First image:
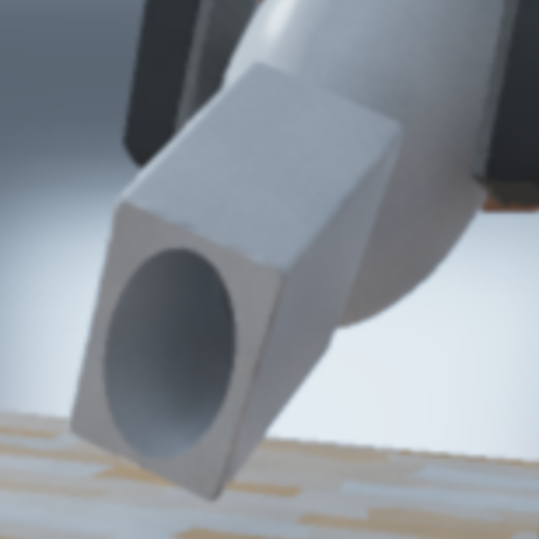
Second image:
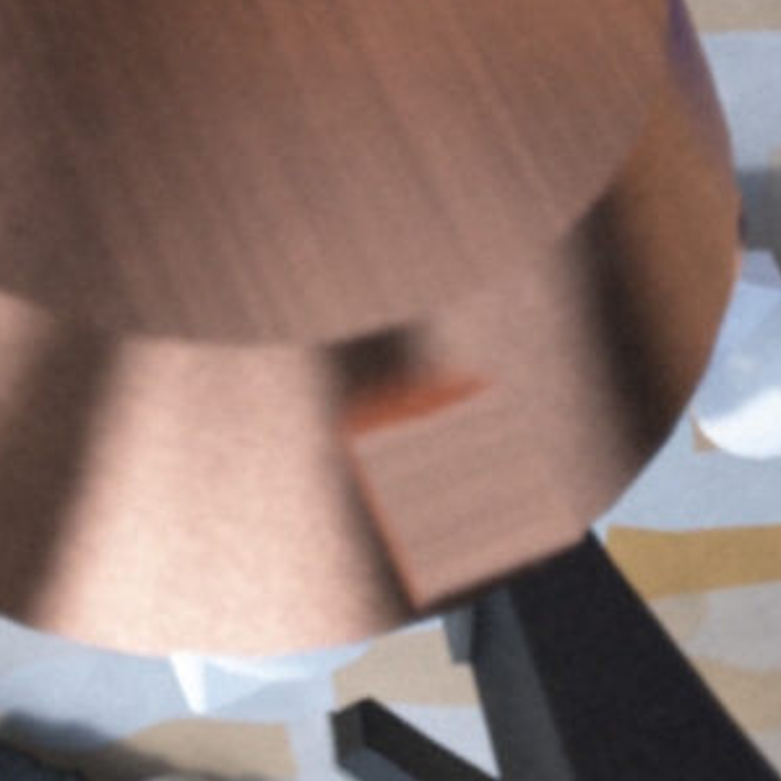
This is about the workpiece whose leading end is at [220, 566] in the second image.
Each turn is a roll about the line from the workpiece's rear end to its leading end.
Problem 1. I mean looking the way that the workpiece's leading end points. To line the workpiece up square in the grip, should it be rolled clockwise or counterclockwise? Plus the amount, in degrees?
Clockwise, 22.9°

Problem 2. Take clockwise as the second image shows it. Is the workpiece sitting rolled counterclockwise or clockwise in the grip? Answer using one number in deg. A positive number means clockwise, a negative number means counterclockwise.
-22.9

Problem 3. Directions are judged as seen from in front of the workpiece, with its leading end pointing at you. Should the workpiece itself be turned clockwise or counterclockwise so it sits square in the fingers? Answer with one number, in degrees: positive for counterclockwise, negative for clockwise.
22.9

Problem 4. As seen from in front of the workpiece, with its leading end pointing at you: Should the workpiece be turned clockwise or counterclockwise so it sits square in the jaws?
Counterclockwise
